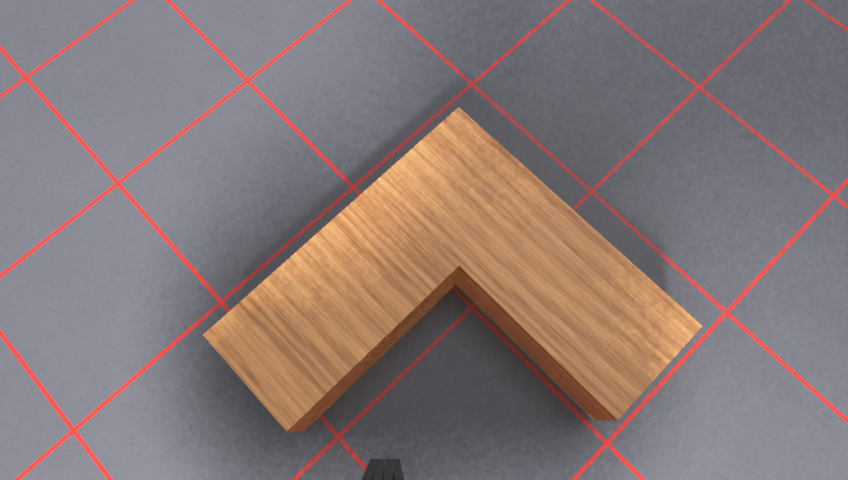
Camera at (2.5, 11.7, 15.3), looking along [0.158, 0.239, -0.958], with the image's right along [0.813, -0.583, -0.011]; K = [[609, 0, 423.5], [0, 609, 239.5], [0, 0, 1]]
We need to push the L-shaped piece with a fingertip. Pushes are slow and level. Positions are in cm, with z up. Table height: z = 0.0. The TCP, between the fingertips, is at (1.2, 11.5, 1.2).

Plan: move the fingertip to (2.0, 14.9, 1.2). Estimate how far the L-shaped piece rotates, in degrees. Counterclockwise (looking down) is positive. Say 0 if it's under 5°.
-17
